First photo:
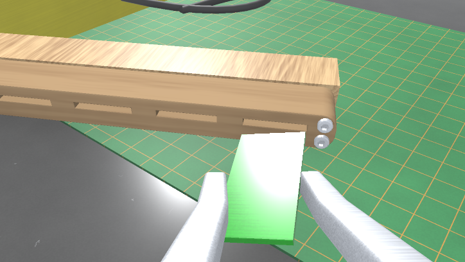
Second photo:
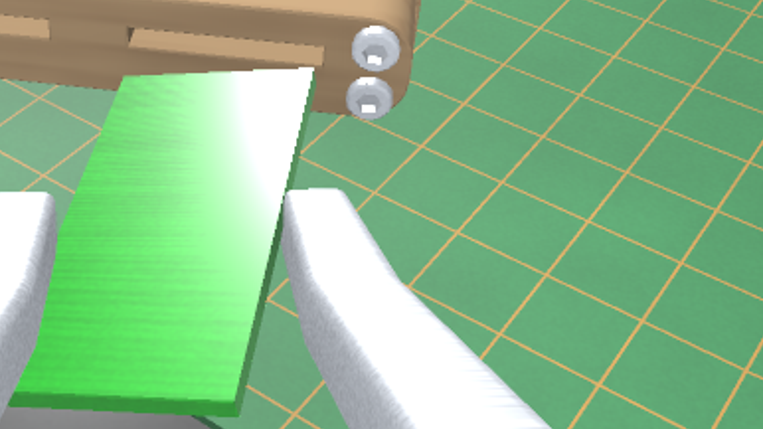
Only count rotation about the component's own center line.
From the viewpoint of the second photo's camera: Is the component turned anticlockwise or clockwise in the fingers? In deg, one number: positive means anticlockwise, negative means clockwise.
13
